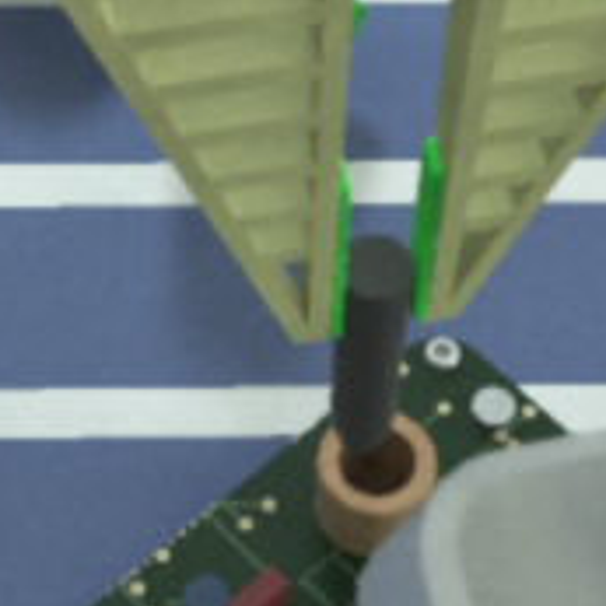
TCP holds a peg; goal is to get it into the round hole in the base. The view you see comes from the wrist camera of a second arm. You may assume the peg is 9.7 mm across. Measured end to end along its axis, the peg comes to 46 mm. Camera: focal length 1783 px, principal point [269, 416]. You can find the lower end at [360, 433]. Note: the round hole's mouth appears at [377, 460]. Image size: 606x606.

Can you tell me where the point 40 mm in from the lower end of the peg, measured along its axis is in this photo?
[373, 290]
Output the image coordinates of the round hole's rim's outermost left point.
[337, 456]
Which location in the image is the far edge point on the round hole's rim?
[380, 425]
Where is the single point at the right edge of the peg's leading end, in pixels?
[382, 435]
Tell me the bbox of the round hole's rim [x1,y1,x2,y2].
[337, 425, 416, 496]
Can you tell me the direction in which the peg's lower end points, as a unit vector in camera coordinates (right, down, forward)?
[0.00, 0.47, 0.88]
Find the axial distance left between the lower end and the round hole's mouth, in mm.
7 mm
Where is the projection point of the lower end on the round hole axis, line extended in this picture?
[379, 437]
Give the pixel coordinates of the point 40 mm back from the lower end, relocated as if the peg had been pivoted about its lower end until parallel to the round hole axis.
[373, 287]
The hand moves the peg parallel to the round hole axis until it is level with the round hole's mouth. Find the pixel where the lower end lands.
[358, 456]
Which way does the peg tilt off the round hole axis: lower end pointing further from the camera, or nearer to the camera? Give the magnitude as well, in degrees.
Further, 1°
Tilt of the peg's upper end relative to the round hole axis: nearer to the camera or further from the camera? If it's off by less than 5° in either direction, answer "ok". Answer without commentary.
ok
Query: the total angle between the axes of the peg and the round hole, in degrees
1°
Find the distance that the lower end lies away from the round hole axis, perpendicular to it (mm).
3 mm
